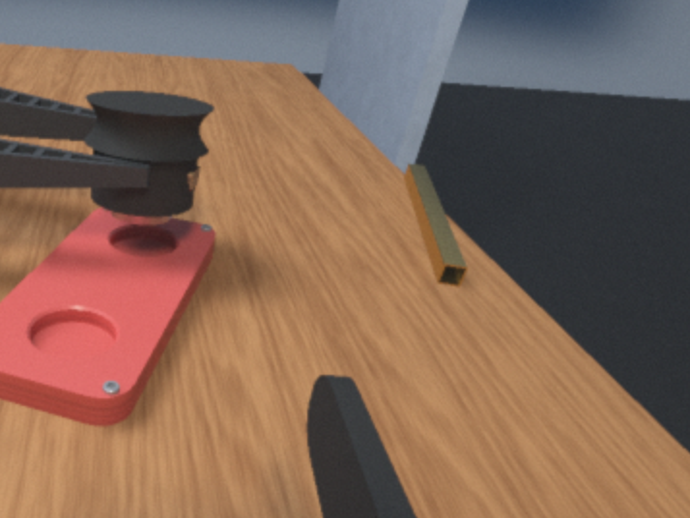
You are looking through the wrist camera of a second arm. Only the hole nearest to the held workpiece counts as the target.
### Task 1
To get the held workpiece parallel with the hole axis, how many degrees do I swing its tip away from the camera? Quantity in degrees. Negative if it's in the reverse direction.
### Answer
5.0

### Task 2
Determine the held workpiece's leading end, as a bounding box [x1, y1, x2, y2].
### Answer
[110, 204, 170, 225]

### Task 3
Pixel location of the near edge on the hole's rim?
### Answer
[142, 255]

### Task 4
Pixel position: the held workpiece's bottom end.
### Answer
[140, 214]

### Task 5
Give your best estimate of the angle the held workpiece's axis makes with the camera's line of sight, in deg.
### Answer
70.9°

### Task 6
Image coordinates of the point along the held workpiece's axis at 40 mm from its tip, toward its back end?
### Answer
[148, 115]

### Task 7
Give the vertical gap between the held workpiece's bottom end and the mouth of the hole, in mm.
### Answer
11 mm

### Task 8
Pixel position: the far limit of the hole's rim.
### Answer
[144, 225]

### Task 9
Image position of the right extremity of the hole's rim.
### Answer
[177, 242]

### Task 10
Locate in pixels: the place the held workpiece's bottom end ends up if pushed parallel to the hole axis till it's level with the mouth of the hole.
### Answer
[139, 238]

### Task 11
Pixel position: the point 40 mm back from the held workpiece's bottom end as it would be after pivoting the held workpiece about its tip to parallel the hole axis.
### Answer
[148, 117]

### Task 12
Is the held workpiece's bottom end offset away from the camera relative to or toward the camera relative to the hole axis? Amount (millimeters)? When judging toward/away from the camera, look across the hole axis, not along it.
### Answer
away, 1 mm

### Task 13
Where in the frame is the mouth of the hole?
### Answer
[143, 239]

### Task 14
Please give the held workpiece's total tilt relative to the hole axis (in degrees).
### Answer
5.0°
